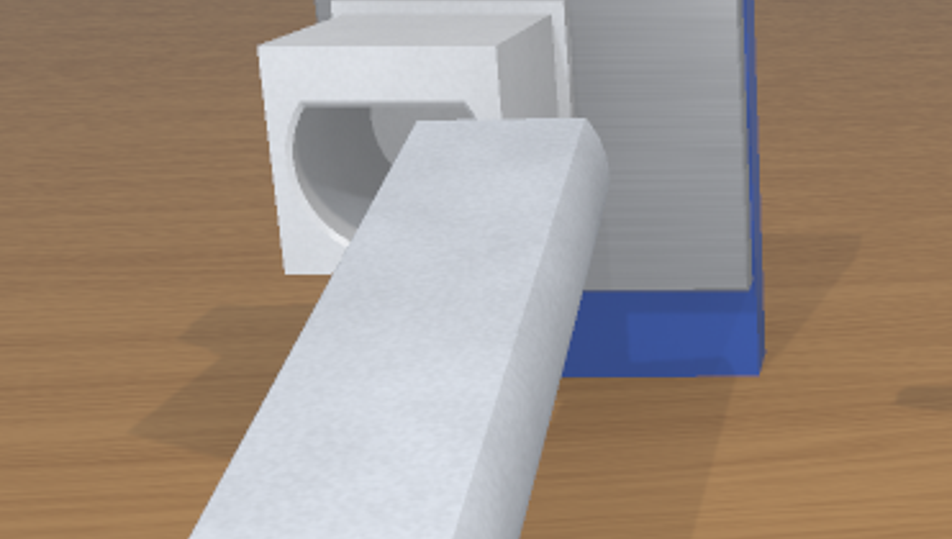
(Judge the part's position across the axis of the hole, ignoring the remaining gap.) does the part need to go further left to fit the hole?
yes
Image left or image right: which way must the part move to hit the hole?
Image left
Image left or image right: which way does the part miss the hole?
Image right
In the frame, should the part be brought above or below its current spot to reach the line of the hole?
Below
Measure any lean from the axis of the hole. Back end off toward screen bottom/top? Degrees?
Toward screen bottom, 12°
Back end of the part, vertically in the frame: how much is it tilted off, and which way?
12°, down
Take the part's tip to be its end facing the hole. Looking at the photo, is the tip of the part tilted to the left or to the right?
To the left.
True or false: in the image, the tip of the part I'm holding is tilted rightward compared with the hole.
False
